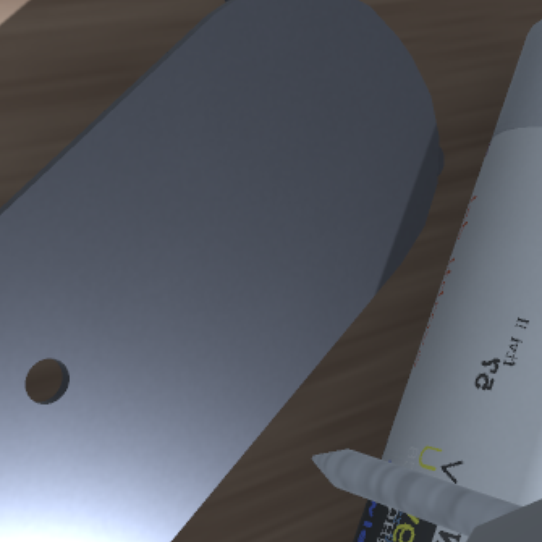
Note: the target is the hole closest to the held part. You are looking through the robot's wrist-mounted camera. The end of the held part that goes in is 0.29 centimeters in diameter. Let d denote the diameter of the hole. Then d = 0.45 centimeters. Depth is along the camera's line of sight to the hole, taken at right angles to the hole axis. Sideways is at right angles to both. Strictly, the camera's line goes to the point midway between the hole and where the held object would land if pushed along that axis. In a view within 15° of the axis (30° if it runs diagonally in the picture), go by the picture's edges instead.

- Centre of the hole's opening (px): (47, 381)
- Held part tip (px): (314, 458)
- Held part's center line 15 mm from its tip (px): (428, 498)
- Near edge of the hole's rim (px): (26, 375)
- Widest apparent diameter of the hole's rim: 48 px
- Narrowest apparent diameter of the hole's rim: 42 px
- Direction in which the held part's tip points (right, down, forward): [-0.67, -0.01, 0.74]
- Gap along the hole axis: 44 mm
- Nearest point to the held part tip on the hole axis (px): (307, 455)
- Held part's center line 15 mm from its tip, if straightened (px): (439, 493)
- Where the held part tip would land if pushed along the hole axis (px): (53, 383)
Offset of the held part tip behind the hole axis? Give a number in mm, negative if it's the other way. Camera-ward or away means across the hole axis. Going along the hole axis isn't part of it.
+1
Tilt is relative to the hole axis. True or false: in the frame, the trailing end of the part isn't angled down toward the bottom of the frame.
False
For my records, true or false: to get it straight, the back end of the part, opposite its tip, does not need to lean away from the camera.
False
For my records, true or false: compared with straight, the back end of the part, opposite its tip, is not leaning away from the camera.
True
